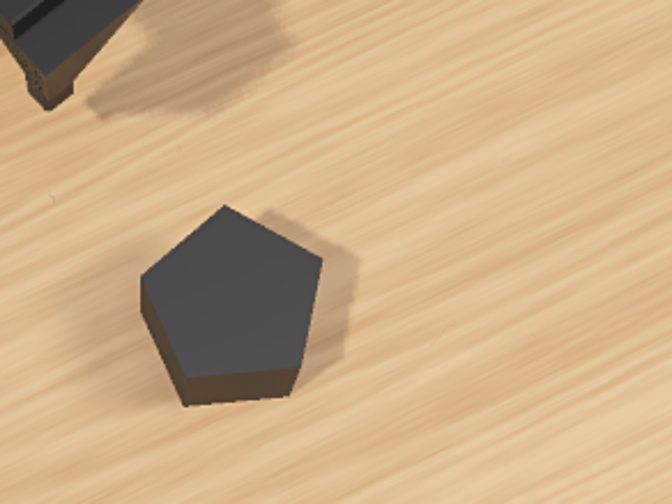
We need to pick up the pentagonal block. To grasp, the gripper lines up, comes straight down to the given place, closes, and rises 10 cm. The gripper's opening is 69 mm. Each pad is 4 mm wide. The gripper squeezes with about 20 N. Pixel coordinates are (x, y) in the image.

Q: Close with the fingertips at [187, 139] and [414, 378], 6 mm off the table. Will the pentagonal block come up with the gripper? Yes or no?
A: No
